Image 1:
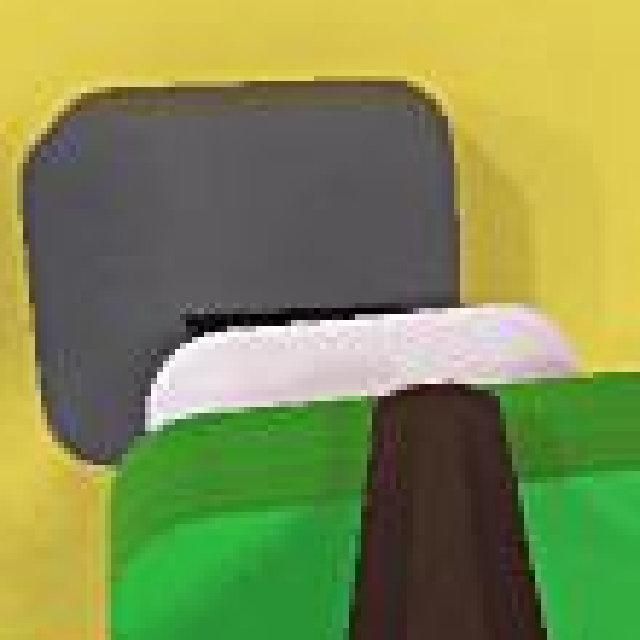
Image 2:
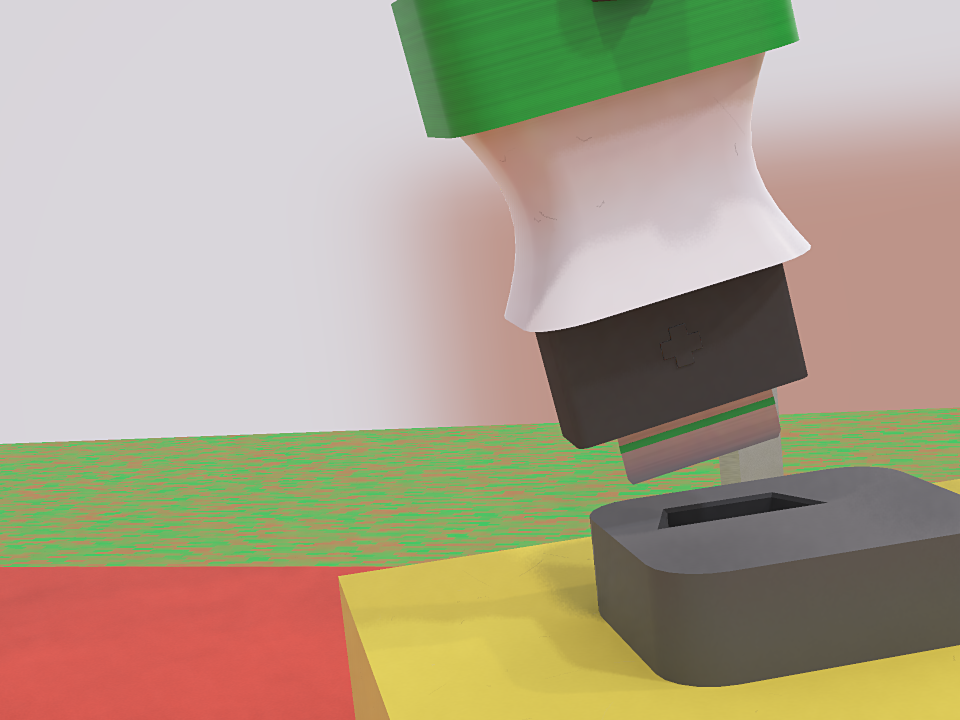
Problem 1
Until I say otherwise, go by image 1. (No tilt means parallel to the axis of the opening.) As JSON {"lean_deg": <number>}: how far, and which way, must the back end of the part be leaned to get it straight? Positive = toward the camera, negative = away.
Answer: {"lean_deg": -4.3}
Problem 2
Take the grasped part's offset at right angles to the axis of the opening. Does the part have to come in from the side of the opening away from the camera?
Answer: No
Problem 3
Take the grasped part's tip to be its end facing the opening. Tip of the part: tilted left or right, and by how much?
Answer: Left by 9.2°
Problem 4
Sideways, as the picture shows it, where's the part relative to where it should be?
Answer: Too far right
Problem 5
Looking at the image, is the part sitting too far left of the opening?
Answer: No
